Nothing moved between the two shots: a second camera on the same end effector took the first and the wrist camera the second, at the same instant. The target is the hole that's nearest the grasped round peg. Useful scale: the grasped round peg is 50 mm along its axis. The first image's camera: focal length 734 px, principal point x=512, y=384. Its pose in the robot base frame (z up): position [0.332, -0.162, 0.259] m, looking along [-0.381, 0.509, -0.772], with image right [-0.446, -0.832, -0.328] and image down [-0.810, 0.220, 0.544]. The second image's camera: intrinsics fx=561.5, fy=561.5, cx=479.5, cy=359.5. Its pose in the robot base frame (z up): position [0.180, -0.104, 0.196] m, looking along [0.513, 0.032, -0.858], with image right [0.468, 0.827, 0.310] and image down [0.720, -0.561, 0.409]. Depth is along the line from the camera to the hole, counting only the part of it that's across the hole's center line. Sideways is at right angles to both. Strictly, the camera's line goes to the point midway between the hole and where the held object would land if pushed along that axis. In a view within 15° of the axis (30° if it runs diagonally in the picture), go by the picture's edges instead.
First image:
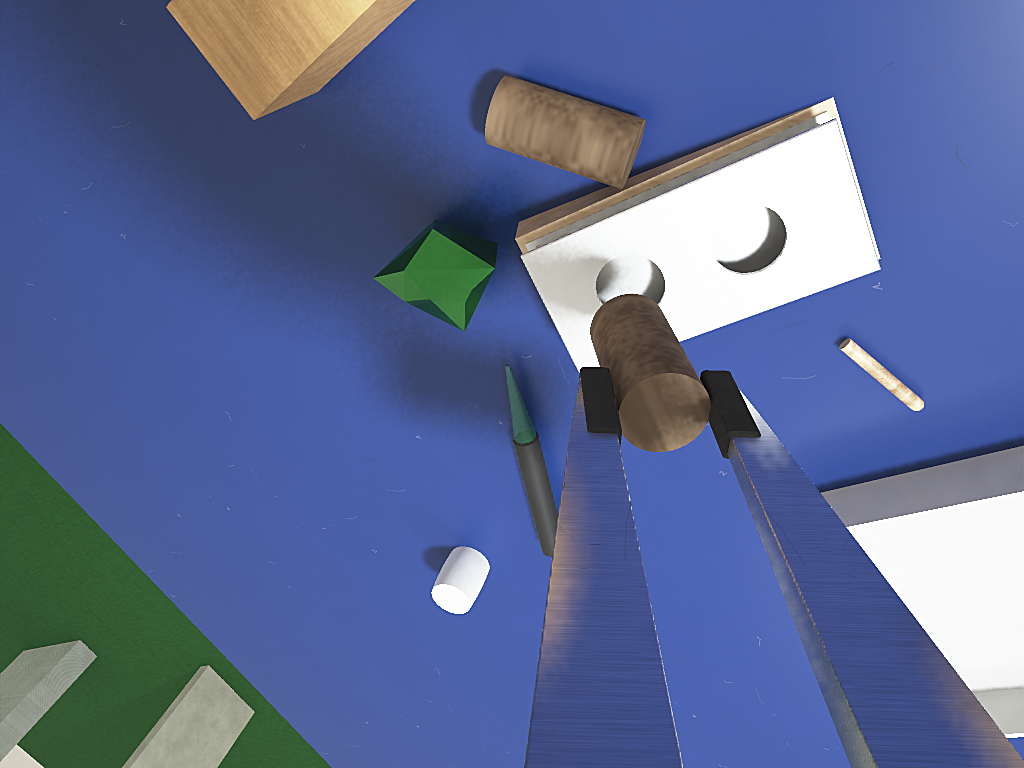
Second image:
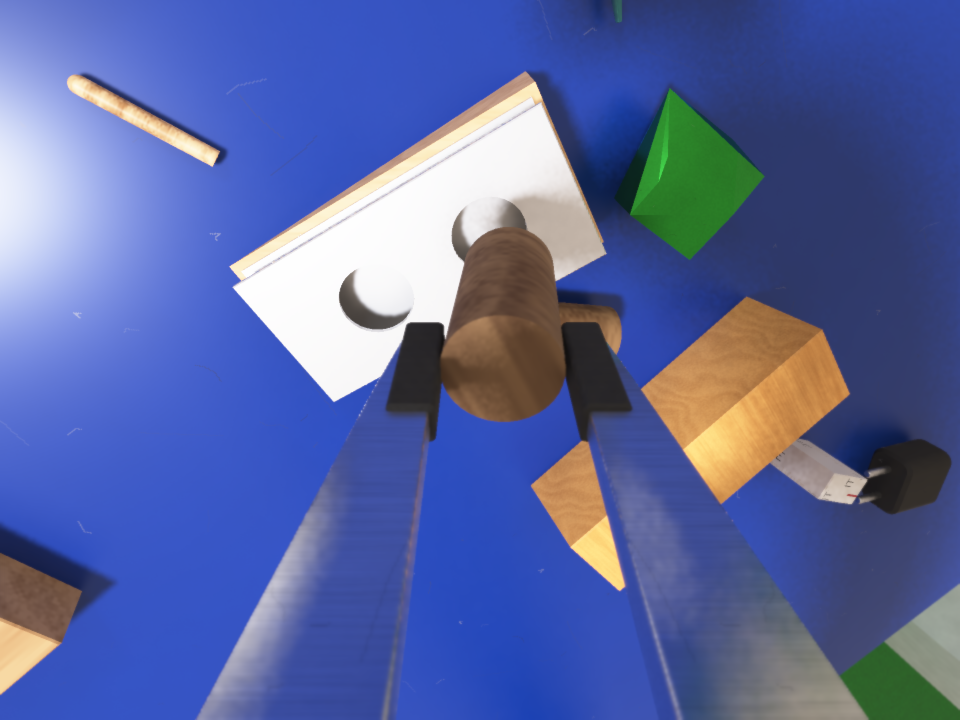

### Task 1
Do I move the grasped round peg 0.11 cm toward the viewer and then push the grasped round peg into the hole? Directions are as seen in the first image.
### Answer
No. Tilt the grasped round peg's rear end 12 degrees to the left, pivoting on its leading end. Then make that move, and push it straight in.
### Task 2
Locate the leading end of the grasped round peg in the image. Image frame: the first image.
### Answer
x=627, y=328
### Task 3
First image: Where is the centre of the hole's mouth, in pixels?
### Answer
x=630, y=287
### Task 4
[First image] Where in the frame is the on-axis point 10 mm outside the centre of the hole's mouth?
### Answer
x=629, y=298
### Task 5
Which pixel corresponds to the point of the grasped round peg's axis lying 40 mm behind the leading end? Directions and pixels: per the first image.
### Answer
x=656, y=394
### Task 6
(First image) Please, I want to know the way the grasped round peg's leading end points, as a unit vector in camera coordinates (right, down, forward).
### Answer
[-0.05, -0.50, 0.87]
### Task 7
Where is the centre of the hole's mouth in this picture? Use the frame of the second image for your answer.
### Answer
x=489, y=235
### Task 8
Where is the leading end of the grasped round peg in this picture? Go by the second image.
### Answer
x=508, y=270
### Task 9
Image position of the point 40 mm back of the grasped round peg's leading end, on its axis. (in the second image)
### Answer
x=503, y=346
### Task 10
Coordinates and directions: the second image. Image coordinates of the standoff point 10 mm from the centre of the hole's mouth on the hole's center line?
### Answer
x=494, y=246
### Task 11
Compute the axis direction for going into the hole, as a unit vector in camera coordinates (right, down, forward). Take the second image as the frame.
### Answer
[-0.13, -0.52, 0.85]
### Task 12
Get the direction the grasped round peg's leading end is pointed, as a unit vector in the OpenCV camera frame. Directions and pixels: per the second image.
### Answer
[0.07, -0.52, 0.85]
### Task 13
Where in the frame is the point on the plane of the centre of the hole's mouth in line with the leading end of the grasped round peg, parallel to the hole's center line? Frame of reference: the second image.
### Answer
x=490, y=231
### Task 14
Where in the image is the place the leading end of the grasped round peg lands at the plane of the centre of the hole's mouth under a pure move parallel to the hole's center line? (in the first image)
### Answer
x=629, y=290
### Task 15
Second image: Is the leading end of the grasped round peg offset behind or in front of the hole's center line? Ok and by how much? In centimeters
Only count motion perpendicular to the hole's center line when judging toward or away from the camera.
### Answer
in front, 0.09 cm
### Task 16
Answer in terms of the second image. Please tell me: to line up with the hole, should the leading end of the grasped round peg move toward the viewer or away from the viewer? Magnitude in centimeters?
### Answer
away, 0.09 cm
